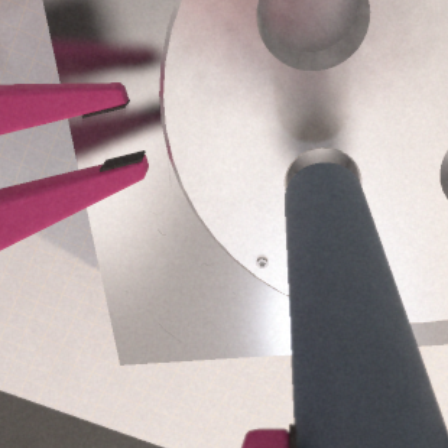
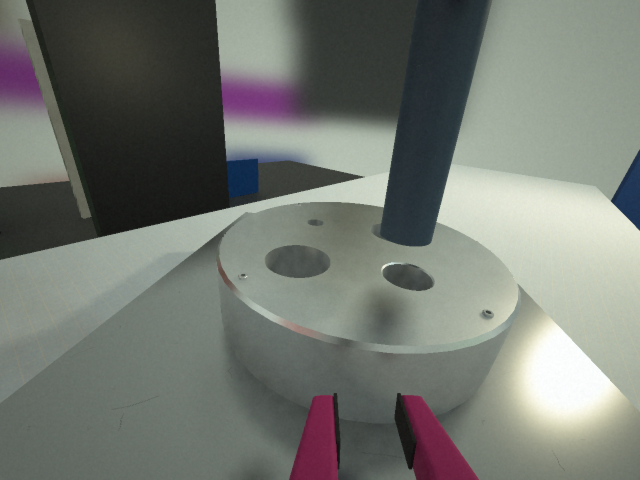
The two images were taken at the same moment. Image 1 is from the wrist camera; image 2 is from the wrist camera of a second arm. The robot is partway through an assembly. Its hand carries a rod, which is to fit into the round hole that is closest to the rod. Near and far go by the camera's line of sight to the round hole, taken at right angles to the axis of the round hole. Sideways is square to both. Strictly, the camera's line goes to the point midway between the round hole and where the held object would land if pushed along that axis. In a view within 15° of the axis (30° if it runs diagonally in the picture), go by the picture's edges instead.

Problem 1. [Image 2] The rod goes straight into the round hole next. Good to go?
Not yet. Shift the rod 5.4 mm right and 2.5 mm farther from the camera. Then guide it straight in.
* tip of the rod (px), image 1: [324, 199]
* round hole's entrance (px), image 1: [323, 183]
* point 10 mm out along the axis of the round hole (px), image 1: [325, 197]
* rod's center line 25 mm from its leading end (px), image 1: [332, 243]
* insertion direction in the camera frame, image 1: [0.00, -0.32, 0.95]
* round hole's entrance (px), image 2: [407, 275]
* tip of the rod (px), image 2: [405, 235]
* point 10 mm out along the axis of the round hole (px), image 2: [411, 258]
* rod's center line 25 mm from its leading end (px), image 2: [415, 183]
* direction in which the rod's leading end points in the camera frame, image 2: [-0.06, 0.91, 0.41]
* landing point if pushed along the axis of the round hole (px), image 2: [396, 274]
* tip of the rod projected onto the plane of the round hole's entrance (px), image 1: [318, 167]
